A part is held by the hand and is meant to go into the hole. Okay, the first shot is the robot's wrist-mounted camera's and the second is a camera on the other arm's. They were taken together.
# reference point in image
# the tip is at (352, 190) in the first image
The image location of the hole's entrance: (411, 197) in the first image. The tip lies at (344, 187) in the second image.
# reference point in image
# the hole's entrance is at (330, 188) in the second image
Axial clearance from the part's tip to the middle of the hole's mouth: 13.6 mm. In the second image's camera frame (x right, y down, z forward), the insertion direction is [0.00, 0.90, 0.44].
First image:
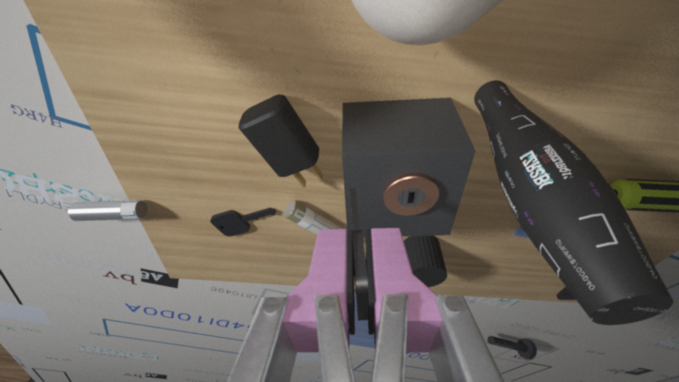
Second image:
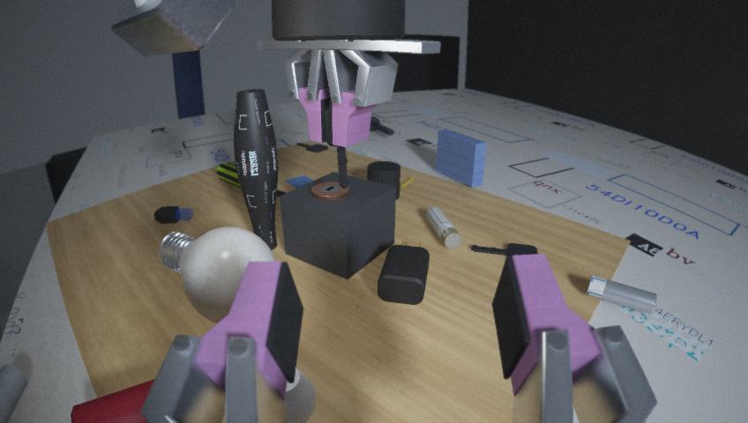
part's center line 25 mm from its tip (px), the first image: (356, 236)
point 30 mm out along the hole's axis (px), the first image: (421, 247)
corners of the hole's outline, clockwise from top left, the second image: (324, 189), (332, 186), (335, 187), (328, 190)
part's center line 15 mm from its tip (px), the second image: (343, 165)
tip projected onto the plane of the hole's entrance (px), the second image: (345, 207)
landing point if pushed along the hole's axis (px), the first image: (352, 169)
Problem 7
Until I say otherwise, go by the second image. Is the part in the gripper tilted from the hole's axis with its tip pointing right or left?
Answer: right
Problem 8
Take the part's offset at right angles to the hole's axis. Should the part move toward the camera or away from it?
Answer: away
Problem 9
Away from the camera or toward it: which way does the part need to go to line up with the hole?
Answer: away
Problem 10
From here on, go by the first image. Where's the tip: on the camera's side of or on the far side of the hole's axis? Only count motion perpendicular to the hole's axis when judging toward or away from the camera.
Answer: camera's side
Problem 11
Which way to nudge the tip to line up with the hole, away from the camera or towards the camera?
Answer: away
